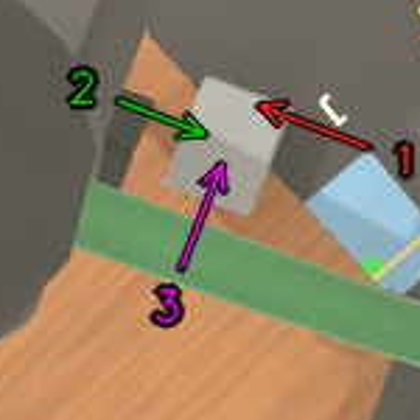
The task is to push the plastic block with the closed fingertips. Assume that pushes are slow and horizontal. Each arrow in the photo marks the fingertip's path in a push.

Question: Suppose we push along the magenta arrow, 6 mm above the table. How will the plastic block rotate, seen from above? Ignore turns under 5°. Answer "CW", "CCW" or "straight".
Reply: straight
